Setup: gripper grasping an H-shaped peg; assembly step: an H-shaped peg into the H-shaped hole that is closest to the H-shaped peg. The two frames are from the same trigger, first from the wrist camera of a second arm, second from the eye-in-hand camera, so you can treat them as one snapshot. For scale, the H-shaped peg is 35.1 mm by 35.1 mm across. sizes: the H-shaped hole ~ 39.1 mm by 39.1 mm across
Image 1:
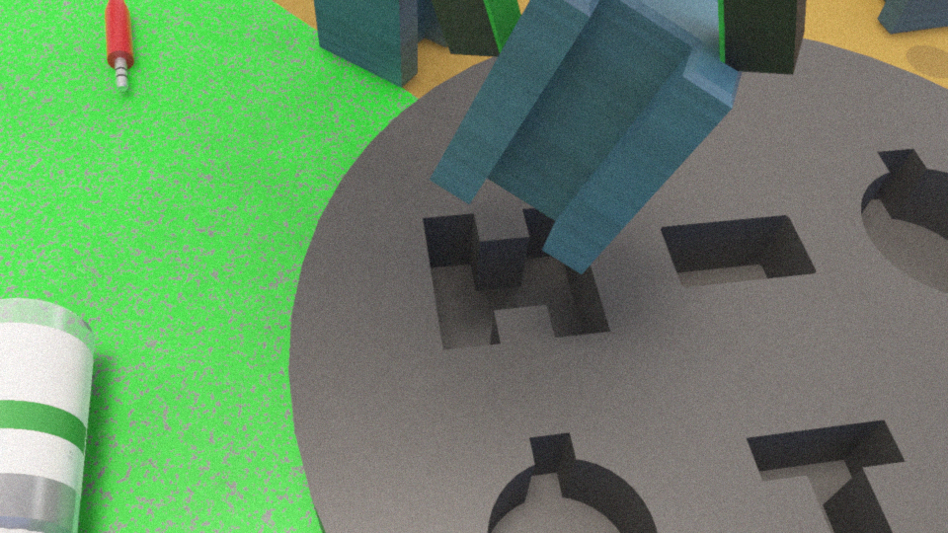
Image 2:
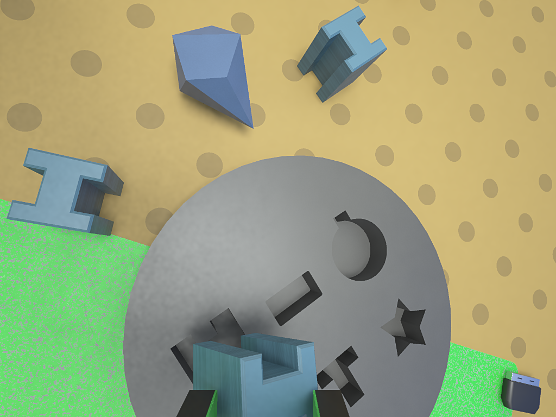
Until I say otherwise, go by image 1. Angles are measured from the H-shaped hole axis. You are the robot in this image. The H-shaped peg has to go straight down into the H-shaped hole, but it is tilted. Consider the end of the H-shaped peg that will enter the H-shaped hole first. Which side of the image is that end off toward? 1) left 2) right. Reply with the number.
1

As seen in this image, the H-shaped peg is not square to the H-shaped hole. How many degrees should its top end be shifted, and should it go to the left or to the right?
20 degrees, to the left

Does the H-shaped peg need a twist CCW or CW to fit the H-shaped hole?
It needs a 32° twist CCW.

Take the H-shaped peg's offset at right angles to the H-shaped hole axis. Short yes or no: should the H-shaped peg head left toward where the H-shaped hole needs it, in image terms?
Yes

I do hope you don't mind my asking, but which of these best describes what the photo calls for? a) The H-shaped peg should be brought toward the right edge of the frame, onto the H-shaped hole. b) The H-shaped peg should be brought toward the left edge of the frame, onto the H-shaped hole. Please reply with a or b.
b

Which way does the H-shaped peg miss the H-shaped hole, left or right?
right
